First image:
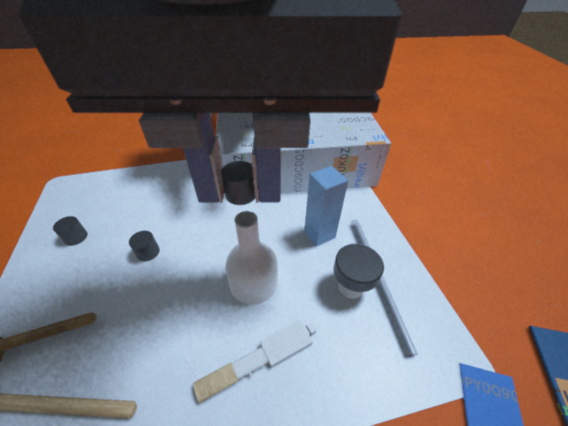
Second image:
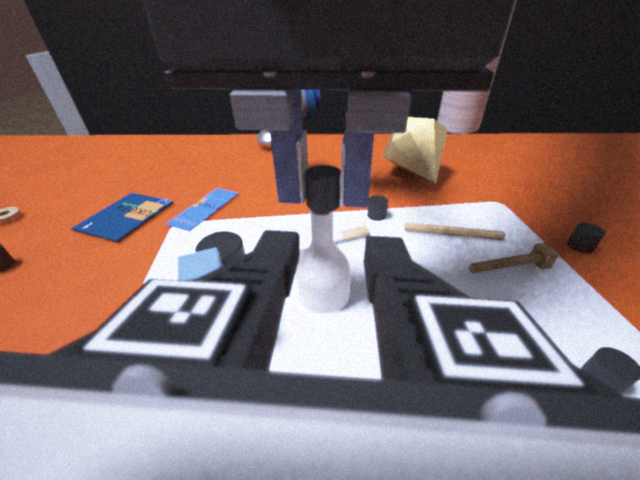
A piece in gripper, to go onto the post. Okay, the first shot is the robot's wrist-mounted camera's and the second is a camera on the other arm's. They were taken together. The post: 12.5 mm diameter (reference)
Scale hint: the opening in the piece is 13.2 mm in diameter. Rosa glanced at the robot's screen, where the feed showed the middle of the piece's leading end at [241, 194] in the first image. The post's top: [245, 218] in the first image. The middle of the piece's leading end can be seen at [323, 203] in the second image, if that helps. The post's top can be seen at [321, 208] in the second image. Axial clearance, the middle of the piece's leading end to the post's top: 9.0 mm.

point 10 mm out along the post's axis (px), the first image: [244, 205]
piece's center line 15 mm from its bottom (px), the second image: [323, 174]
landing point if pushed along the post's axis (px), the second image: [324, 218]
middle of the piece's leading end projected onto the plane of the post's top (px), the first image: [242, 206]
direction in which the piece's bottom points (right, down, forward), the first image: [0.00, 0.68, 0.73]
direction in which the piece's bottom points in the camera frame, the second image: [0.02, 0.79, 0.62]
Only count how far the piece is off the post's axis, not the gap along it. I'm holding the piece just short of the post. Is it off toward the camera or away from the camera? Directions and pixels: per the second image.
It's off toward the camera.
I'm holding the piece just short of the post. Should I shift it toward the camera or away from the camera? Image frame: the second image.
I should shift it away from the camera.
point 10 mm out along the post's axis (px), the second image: [321, 191]
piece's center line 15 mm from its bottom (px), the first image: [238, 172]
